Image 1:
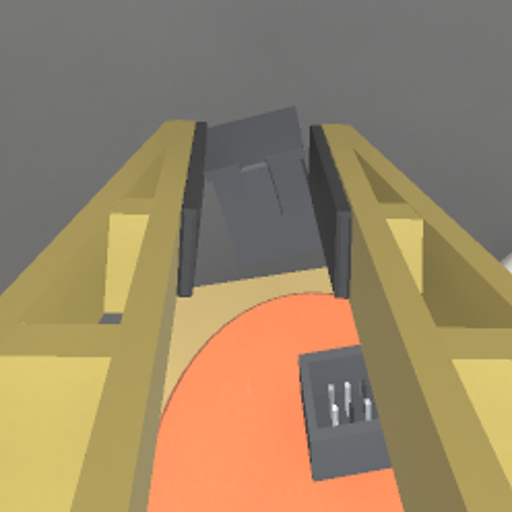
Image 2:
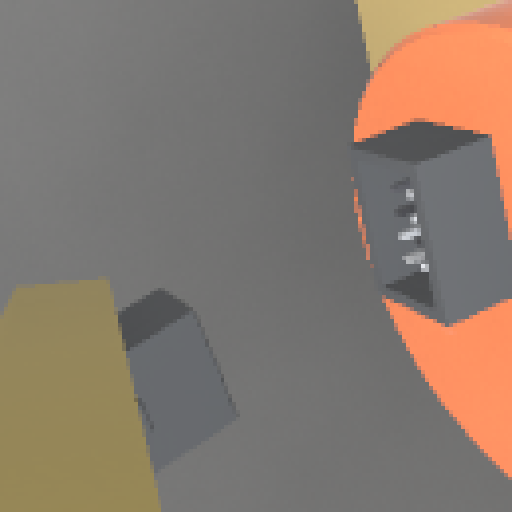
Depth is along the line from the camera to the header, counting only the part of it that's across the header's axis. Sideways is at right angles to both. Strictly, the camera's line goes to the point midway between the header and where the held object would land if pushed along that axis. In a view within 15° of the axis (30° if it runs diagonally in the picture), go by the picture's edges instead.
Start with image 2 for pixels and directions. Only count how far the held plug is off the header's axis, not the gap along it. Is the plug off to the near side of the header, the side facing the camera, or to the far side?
far
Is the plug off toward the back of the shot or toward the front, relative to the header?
Toward the back
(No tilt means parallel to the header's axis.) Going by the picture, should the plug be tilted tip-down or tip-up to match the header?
tip-down
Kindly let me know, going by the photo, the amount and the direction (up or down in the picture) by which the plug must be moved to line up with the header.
Up, 3 mm
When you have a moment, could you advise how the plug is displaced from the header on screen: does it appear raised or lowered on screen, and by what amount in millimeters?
Lowered, 3 mm
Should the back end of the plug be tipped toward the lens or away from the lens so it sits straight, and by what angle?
Toward the lens, 4°
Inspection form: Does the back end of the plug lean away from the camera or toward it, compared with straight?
The back end leans 4° away from the camera.
